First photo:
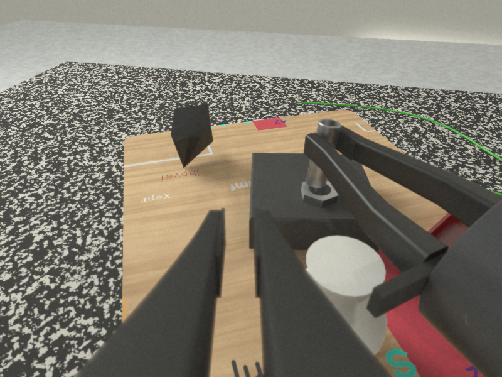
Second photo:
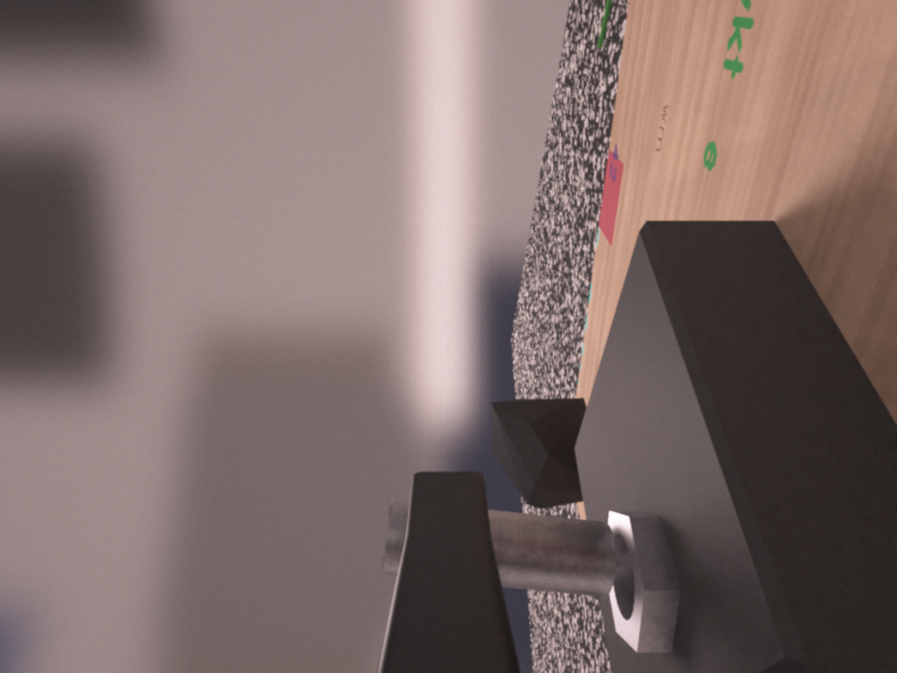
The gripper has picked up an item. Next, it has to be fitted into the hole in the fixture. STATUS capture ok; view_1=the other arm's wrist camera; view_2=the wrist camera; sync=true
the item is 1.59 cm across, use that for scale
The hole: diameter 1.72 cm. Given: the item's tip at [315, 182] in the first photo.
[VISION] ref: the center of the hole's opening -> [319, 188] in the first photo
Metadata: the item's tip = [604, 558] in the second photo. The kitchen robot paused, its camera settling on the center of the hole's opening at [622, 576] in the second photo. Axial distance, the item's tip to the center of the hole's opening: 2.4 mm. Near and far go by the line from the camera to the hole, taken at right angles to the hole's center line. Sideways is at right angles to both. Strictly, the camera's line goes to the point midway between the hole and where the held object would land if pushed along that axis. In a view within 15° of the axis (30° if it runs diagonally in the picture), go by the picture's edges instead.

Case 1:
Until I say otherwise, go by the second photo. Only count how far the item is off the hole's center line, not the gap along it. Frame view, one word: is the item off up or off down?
up
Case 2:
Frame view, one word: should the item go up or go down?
down
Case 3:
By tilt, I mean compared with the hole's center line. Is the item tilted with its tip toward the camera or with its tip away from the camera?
It's tilted 3° with its tip away from the camera.
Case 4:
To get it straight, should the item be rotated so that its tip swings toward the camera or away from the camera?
Toward the camera
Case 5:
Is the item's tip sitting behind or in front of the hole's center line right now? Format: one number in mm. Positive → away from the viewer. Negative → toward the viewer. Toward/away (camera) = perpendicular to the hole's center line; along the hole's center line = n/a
4.3
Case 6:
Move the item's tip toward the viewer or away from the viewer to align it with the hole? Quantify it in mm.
4.3 mm toward
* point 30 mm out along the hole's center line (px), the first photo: [325, 155]
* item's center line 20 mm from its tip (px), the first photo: [321, 159]
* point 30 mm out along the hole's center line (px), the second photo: [482, 576]
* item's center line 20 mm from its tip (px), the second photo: [516, 549]
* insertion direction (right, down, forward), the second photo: [1.00, 0.00, 0.00]
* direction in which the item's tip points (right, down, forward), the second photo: [0.99, 0.11, 0.02]
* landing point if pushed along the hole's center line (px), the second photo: [615, 558]
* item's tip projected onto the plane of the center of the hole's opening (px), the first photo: [315, 184]
